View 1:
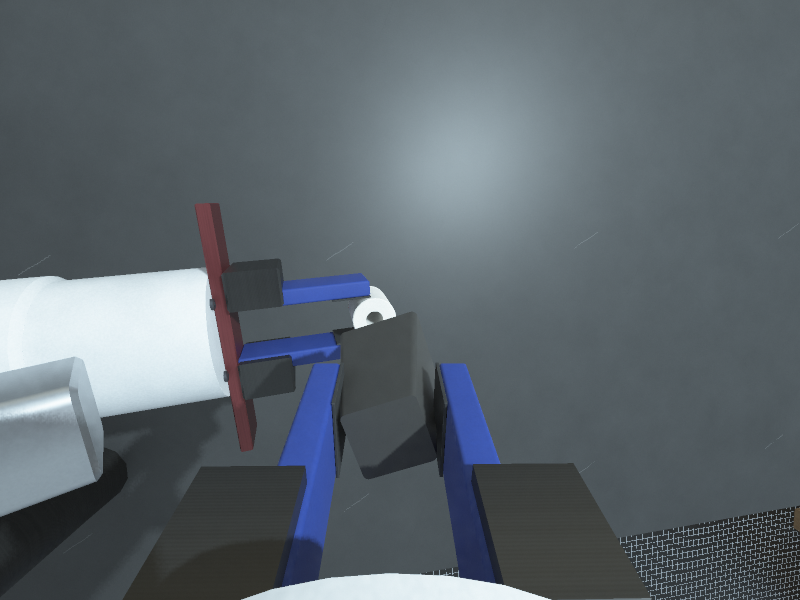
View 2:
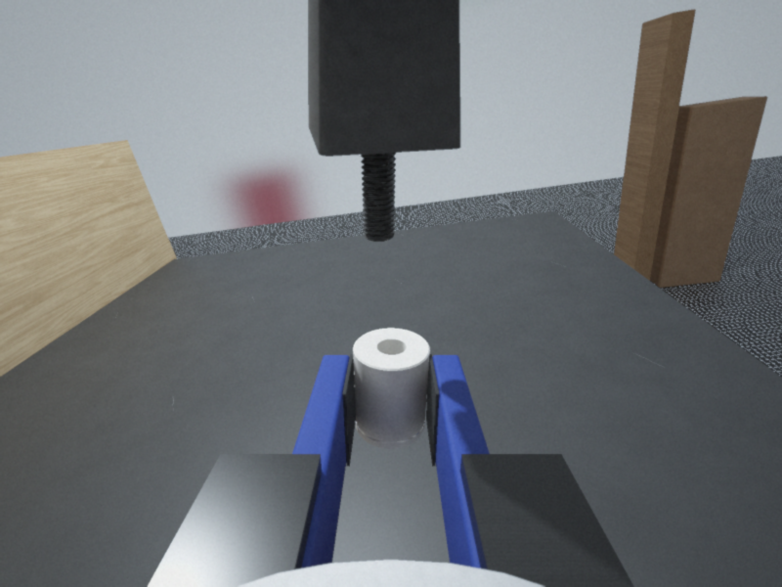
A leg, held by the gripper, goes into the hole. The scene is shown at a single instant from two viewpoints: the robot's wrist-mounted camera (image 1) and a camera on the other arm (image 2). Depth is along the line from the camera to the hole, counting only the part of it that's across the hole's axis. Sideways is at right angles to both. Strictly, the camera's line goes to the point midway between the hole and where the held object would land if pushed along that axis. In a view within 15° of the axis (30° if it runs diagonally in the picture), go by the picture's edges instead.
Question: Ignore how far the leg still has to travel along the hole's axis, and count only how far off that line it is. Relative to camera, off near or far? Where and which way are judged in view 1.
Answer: Near

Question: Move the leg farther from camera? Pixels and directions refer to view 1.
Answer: Yes

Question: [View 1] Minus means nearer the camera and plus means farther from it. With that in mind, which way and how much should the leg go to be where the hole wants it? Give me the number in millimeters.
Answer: +2.7 mm

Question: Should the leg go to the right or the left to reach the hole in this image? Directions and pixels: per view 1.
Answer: The left

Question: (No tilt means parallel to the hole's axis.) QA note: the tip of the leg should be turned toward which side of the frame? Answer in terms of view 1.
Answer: Left

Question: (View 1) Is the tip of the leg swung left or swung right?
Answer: It's swung right.

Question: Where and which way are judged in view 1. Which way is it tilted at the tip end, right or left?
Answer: right
